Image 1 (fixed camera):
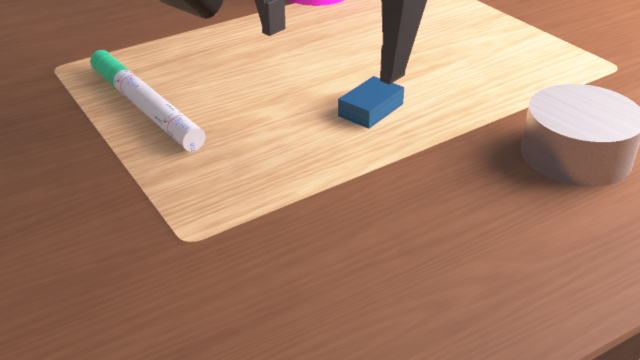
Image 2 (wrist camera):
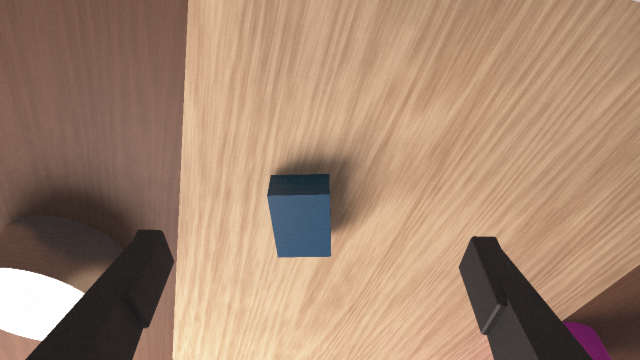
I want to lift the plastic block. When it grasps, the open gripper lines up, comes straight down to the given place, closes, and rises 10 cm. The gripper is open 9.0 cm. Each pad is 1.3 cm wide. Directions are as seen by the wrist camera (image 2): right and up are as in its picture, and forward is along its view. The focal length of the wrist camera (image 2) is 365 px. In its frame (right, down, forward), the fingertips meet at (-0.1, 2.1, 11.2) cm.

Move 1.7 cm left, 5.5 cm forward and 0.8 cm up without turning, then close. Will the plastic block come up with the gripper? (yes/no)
yes

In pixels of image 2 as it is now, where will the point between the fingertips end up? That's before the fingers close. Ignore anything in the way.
(281, 208)

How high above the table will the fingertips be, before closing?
0.6 cm
